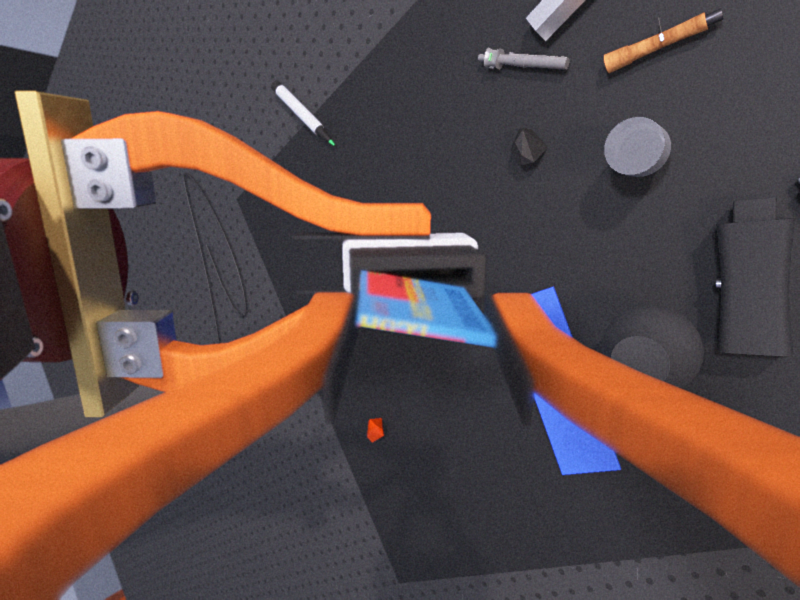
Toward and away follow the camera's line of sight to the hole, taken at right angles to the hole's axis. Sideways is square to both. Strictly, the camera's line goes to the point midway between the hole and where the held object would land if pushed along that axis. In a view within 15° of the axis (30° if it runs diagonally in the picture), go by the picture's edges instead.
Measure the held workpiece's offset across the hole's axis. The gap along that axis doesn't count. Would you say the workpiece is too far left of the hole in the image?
Yes

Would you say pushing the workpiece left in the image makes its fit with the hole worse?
Yes

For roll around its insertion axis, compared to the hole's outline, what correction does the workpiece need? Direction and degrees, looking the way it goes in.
Counterclockwise 11°

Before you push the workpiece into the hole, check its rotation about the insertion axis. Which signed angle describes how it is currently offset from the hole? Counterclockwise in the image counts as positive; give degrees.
-11°

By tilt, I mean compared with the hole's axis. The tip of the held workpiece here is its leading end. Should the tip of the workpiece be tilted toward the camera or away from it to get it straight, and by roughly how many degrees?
Toward the camera, 2°

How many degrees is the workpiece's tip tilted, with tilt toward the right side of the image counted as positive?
3°

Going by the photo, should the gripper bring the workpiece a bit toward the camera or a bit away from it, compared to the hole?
A bit away from the camera, 1.2 mm.

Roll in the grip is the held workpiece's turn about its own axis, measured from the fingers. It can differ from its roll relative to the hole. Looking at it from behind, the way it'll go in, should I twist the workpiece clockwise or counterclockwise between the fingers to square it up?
counterclockwise

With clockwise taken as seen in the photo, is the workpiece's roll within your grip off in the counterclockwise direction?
No

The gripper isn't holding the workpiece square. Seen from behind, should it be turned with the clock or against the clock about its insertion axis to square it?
It should be turned against the clock.
